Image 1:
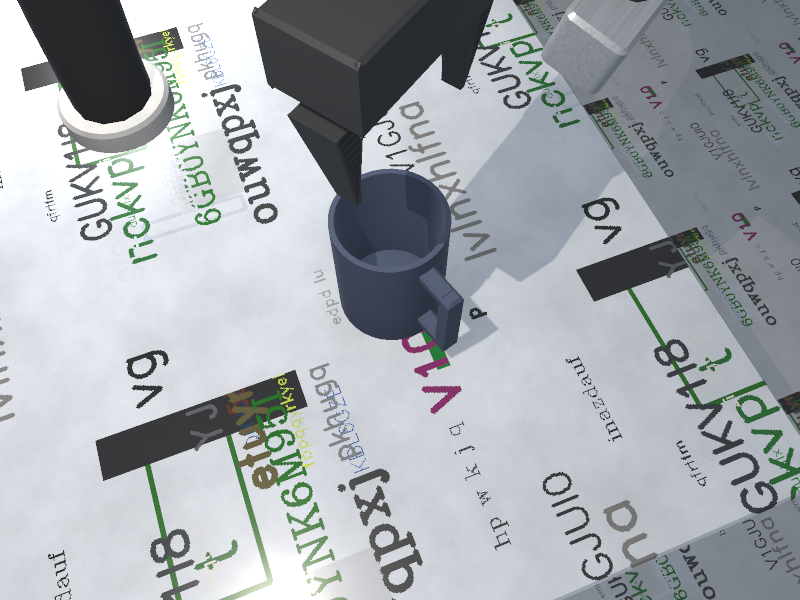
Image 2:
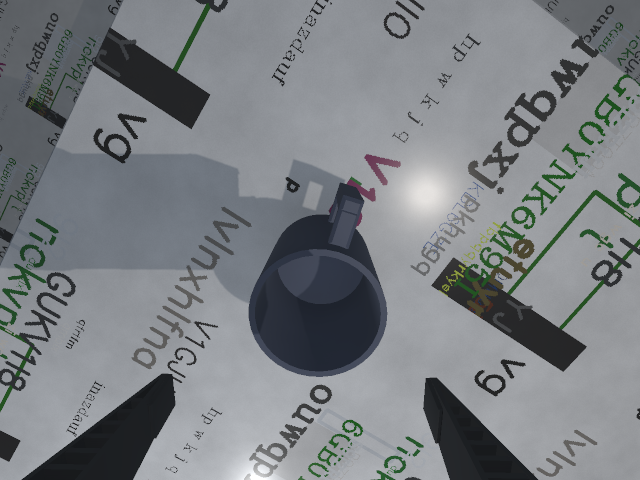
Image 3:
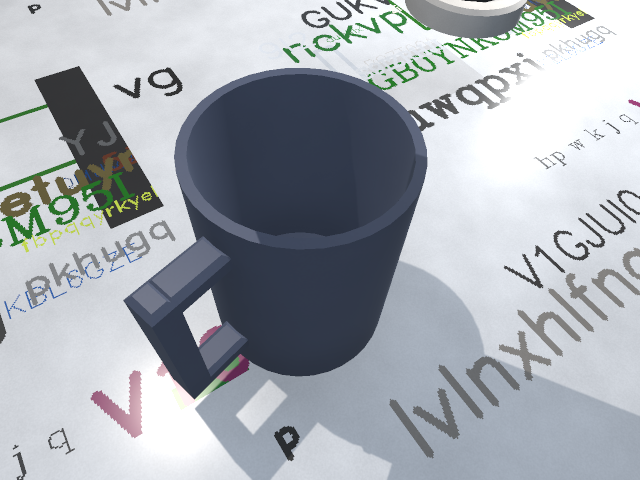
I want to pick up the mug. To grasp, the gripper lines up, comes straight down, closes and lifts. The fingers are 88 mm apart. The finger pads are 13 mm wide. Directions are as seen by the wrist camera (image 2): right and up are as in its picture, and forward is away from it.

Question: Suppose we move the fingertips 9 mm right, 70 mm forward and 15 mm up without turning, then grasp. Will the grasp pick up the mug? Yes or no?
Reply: No

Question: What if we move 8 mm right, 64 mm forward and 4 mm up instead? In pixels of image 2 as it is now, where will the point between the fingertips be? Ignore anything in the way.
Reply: (320, 336)

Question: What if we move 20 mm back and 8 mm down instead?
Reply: (294, 443)

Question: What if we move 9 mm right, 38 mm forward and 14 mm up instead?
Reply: (322, 326)

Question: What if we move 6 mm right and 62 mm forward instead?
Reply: (317, 343)

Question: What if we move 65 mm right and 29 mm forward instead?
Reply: (453, 365)

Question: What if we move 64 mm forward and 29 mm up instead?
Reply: (305, 286)

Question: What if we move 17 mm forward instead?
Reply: (300, 374)
